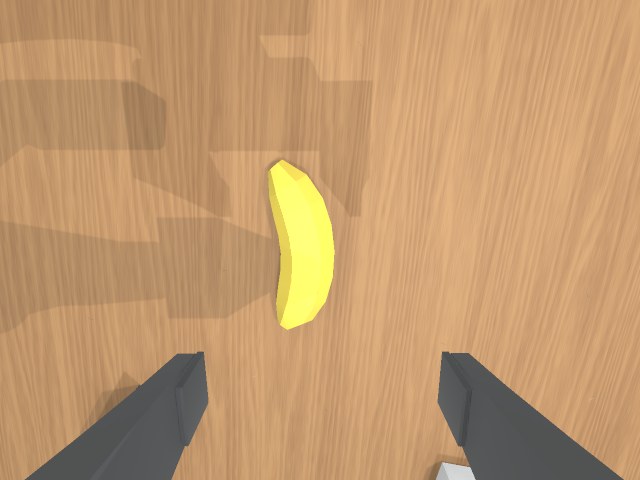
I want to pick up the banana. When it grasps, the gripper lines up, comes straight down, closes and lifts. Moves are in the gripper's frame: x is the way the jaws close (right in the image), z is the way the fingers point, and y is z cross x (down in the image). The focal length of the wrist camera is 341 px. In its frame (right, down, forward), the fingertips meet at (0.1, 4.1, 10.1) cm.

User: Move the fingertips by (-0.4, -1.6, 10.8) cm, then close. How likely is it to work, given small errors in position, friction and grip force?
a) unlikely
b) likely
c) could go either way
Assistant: c

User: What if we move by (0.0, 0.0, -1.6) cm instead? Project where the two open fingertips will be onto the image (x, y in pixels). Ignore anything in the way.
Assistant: (186, 415) and (459, 415)

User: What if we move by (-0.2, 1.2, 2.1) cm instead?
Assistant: (221, 370) and (410, 370)
